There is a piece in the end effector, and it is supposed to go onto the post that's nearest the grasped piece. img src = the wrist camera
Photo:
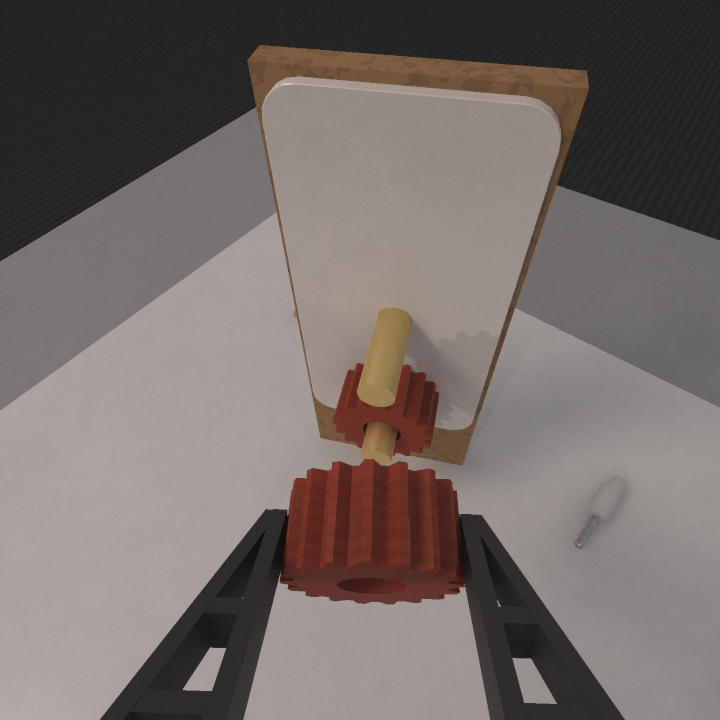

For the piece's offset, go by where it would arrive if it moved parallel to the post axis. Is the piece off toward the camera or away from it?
toward
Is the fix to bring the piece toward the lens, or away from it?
Away from the lens, 12.7 mm.
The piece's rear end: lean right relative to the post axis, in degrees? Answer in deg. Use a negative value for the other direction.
11
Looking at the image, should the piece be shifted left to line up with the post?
Yes
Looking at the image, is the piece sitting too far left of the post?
No
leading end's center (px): (373, 494)
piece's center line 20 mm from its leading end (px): (371, 583)
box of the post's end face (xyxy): [356, 384, 395, 406]
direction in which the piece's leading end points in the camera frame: [0.03, -0.80, 0.60]
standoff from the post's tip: 35.2 mm
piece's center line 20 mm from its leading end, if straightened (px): (354, 581)
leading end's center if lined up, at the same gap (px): (348, 506)
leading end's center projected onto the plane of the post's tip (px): (399, 377)
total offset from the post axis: 13.9 mm
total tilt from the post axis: 11 degrees
